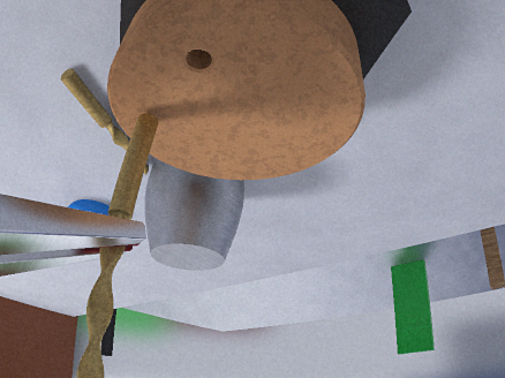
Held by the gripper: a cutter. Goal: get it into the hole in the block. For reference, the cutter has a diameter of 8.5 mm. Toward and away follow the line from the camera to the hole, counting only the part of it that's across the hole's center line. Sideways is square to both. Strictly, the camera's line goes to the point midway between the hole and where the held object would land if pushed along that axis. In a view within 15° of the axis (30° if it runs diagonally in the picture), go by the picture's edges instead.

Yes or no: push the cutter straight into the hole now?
No. Swing the cutter's back end 2.6 deg right, pivoting on its leading end. Shift the cutter 0.0116 m right and 0.0331 m toward the camera. Then push it straight in.
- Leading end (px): (148, 119)
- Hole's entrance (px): (198, 61)
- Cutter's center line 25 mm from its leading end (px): (131, 172)
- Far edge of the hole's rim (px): (195, 70)
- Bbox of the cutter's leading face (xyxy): [140, 113, 157, 124]
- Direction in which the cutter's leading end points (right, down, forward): [0.02, -0.91, 0.42]
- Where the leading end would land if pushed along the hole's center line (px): (149, 115)
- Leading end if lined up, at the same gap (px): (197, 64)
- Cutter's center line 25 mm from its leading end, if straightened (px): (134, 173)
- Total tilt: 2.7 deg
